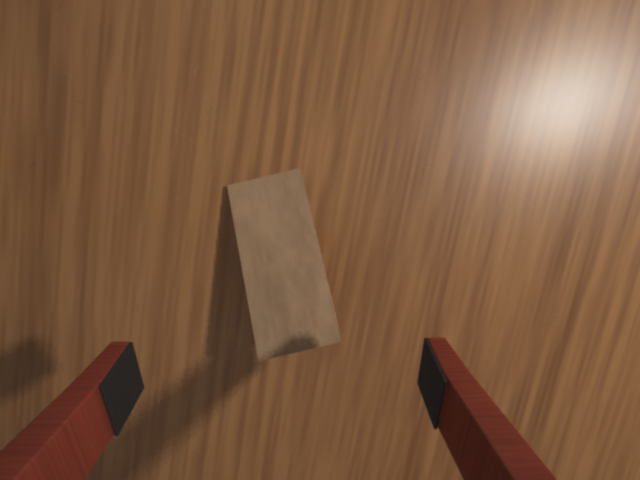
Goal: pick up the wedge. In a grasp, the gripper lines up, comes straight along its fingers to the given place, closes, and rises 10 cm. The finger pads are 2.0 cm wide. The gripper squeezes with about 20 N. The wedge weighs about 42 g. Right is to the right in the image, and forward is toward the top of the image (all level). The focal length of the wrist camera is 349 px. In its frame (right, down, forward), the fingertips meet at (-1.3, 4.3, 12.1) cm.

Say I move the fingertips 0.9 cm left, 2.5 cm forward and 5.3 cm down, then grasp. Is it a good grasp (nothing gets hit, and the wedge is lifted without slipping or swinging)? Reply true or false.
false
